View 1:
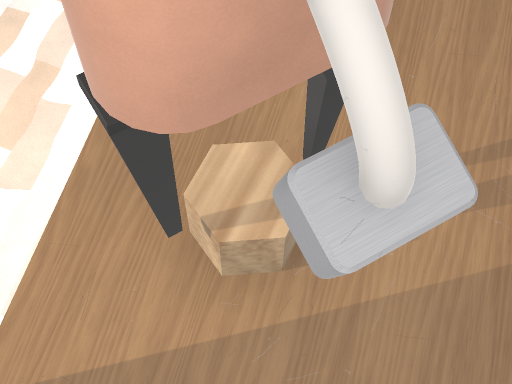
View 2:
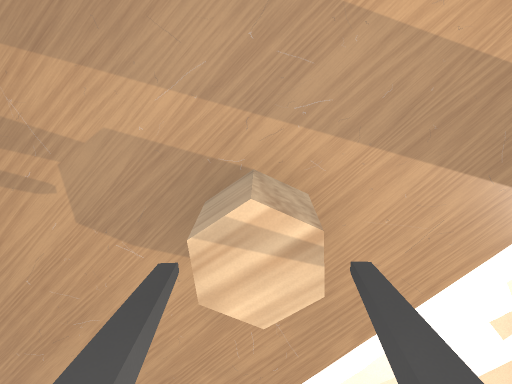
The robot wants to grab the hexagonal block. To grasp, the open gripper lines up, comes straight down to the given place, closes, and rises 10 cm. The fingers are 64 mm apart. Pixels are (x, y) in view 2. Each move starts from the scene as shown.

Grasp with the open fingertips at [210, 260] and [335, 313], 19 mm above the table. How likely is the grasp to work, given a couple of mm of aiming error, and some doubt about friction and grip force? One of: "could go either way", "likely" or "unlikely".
unlikely

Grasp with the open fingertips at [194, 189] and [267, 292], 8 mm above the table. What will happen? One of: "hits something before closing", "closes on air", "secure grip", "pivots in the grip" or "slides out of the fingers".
secure grip

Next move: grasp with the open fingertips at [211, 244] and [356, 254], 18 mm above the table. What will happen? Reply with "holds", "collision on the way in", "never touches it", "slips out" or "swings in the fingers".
collision on the way in

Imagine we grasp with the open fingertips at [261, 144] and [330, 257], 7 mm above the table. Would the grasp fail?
Yes.

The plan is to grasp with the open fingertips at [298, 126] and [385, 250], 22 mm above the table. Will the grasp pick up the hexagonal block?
No

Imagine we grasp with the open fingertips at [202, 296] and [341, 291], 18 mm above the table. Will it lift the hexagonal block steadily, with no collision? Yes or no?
No

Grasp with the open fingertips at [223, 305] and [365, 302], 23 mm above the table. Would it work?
No.

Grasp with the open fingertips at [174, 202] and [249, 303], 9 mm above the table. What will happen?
A finger catches its edge, and pushes it aside.
